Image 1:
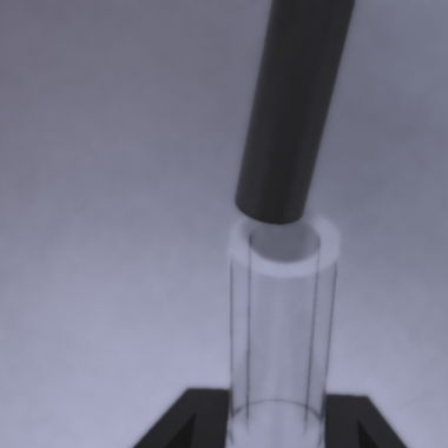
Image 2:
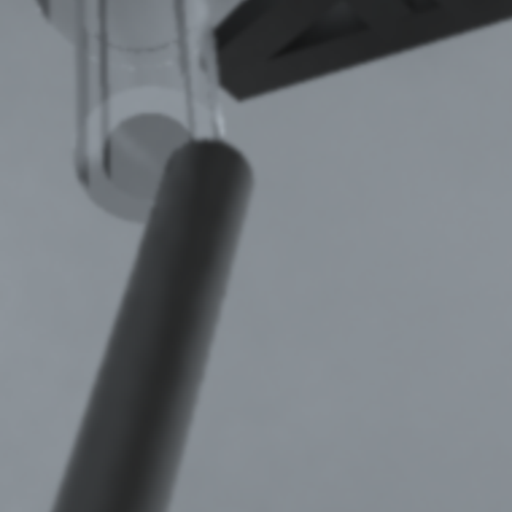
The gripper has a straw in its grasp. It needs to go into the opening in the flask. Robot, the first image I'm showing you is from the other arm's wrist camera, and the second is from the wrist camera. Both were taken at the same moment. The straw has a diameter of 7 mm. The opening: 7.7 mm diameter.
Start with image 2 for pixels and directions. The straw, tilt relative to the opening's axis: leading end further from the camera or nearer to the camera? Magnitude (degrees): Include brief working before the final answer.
Leading end at (208, 180)
30 mm back along its center line: (148, 384)
If it were straight, that would be at (228, 401)
The difference has a component of 19.2 px nearer to the camera
At about 12.45 px/mm, that's 19.2 / 12.45 = 1.5 mm
Its rear end leans asin(1.5 / 30) = 3° that way, so its leading end points further from the camera
=> further, 3°
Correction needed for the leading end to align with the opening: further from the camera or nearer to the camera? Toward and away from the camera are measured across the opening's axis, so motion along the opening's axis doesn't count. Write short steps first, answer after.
Image 2: leading end at (208, 180), opening at (149, 156)
Image 1: leading end at (269, 204), opening at (284, 240)
Let g be the gap along the axis, d the offset away from image 2's camera, and s the offset to the right in image 2
s ≈ 4.5 mm
In image 2 it looks 2.1 mm out along the axis: 0.47 g + 0.88 d - 0.02 s = 2.1
In image 1 it looks 3.4 mm out along the axis: 0.78 g + 0.41 d - 0.46 s = 3.4
Solving: g = 7.9 mm, d = -1.7 mm
=> further
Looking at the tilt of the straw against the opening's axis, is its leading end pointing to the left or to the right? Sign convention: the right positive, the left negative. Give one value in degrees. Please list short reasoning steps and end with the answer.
Leading end at (208, 180)
30 mm back along its center line: (148, 384)
If it were straight, that would be at (228, 401)
The difference has a component of 79.1 px to the left
At about 14.91 px/mm, that's 79.1 / 14.91 = 5.3 mm
Its rear end leans asin(5.3 / 30) = 10° that way, so its leading end points to the right
=> 10
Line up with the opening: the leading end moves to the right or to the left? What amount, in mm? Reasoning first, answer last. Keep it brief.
Leading end at (208, 180), opening at (149, 156)
Gap along the axis ≈ 7.9 mm
Pushed straight in, it lands at (204, 131)
Its miss has a component of 56.6 px to the right
Scale that way ≈ 12.54 px/mm
Offset = 56.6 / 12.54 = 4.5 mm
=> left, 4.5 mm
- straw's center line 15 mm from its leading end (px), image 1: (300, 59)
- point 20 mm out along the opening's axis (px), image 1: (292, 68)
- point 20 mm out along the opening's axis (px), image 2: (156, 288)
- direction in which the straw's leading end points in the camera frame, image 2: [0.18, -0.64, 0.75]
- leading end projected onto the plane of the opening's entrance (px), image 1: (267, 267)
